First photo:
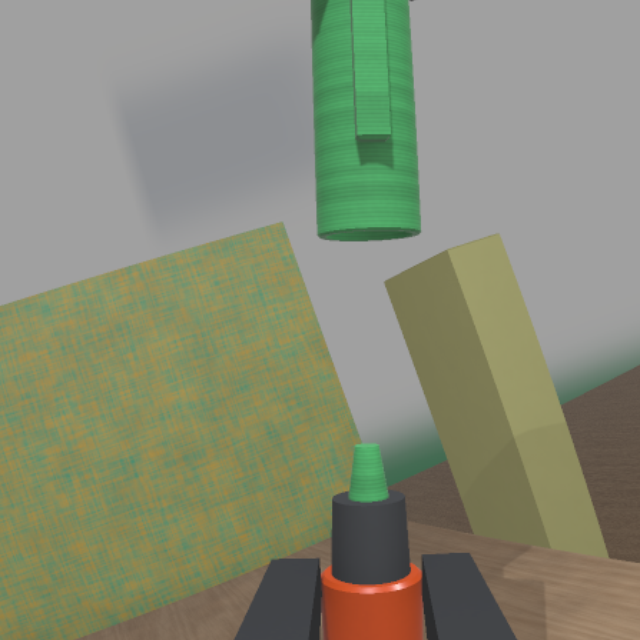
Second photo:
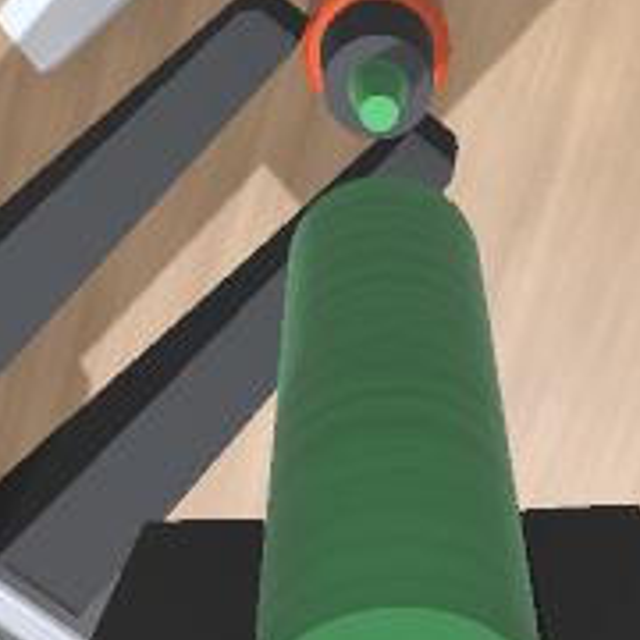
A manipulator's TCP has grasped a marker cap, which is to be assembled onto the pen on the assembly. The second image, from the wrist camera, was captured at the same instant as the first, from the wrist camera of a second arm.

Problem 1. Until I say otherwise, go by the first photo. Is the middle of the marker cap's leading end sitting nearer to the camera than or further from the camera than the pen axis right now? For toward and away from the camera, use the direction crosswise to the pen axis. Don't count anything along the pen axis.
nearer

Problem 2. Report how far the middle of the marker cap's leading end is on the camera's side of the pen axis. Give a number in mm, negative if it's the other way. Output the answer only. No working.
1.5

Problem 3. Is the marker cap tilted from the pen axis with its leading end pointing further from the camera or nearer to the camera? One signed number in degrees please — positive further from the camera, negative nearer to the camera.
0

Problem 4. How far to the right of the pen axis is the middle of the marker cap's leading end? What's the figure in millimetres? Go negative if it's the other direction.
1.3

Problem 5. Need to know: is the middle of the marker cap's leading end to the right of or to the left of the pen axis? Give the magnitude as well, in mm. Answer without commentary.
1.3 mm right

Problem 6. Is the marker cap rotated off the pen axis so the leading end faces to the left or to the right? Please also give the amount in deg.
0°
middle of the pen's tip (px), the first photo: (366, 445)
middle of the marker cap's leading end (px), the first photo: (369, 235)
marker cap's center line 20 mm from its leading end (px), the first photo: (363, 91)
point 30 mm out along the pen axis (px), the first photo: (358, 223)
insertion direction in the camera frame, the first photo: [0.04, 1.00, -0.02]
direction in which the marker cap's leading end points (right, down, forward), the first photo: [0.04, 1.00, -0.02]
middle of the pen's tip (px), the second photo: (379, 113)
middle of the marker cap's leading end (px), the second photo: (384, 262)
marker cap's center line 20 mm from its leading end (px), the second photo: (388, 387)
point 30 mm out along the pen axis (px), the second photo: (383, 247)
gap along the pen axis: 28.1 mm
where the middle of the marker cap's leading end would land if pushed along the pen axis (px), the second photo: (379, 134)
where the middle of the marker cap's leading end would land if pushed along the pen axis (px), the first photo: (376, 446)
